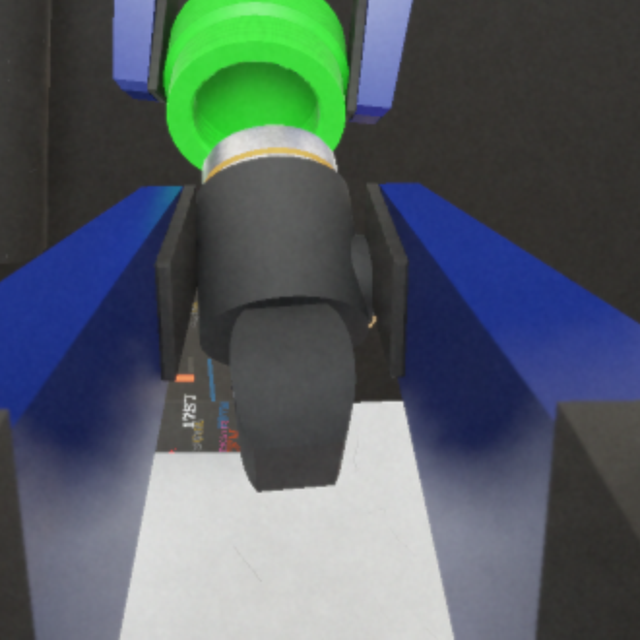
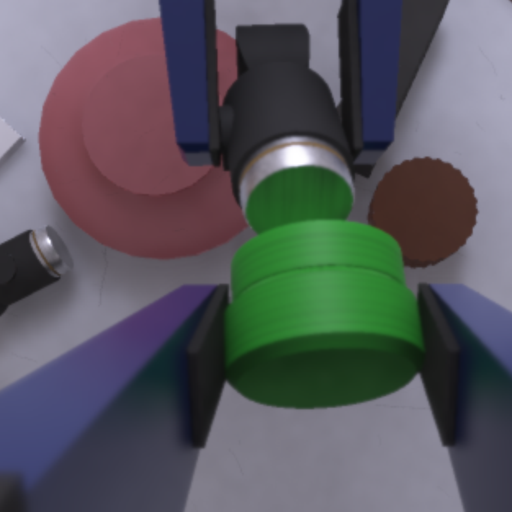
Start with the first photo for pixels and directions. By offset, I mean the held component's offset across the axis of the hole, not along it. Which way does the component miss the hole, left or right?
right
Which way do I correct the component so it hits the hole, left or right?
left
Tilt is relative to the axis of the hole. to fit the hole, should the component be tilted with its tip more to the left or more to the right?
right
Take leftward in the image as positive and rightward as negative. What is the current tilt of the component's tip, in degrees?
4.7°
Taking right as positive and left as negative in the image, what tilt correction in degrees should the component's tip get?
4.7°
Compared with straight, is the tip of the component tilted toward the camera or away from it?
The tip is tilted 14.0° toward the camera.
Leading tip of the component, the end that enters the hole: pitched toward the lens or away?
Toward the lens
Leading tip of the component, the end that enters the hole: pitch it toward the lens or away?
Away
